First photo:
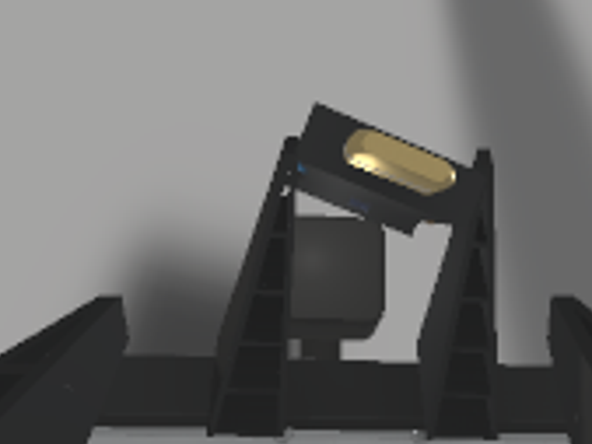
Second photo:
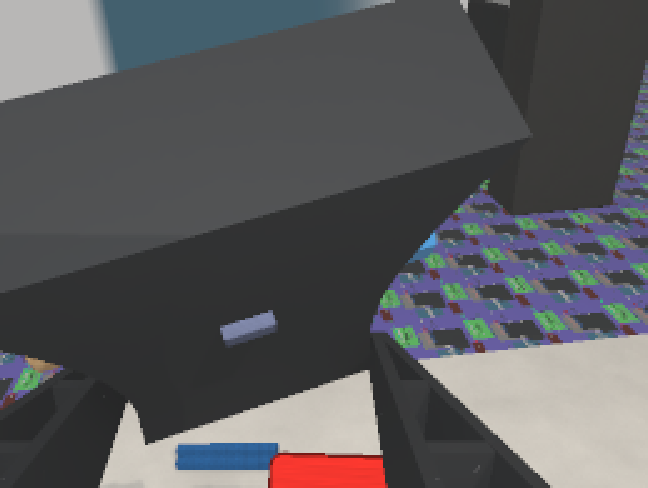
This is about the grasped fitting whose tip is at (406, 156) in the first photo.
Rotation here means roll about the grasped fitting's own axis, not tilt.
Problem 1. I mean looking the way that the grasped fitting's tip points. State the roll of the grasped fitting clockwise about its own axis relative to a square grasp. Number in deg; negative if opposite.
-19
